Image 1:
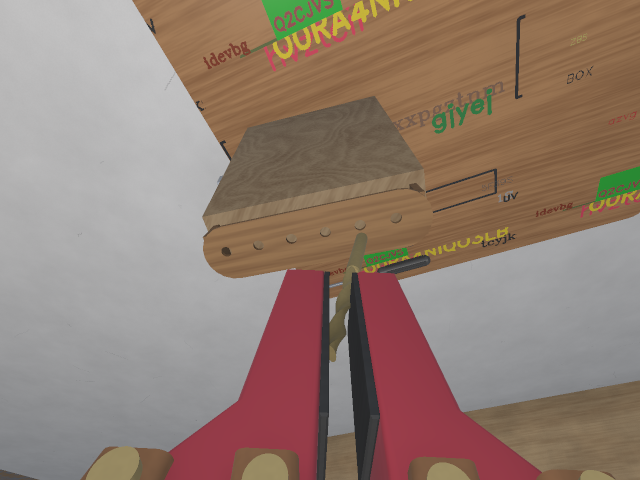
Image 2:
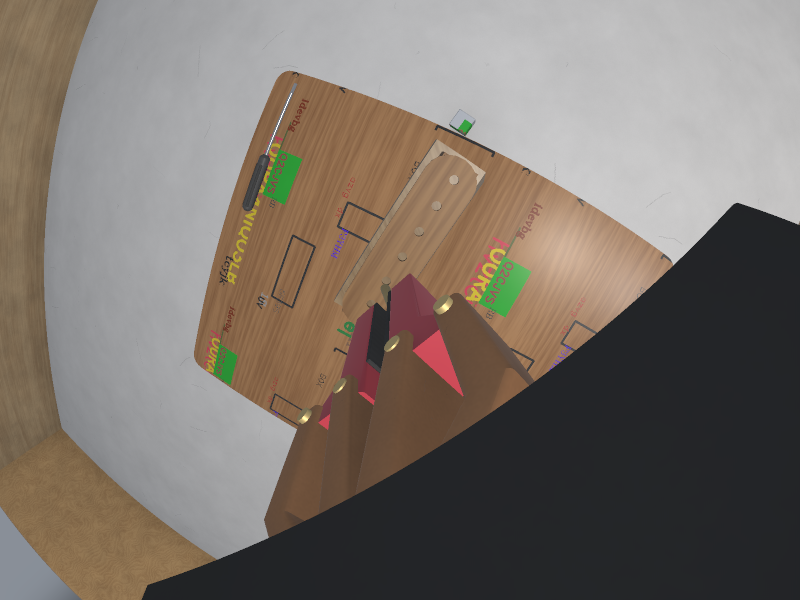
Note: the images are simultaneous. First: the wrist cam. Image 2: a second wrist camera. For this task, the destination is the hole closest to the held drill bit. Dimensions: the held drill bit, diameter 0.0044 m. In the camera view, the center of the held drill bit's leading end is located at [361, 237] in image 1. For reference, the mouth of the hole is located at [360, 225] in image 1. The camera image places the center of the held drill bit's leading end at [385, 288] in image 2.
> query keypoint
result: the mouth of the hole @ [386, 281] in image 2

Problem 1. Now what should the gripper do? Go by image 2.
Tilt the held drill bit's rear end 8° left and 8° away from the camera, pivoting on its leading end. Move the held drill bit 0.5 mm away from the camera. Then slide it straight in.
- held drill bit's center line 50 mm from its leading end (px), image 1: [339, 321]
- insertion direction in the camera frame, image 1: [0.03, -0.42, 0.91]
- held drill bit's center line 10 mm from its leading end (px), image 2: [387, 293]
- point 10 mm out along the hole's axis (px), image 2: [385, 288]
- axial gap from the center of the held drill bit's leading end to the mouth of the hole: 11.2 mm
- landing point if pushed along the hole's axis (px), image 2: [386, 279]
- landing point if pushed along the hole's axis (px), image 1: [359, 226]
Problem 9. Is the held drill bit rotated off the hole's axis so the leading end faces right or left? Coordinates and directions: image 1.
right
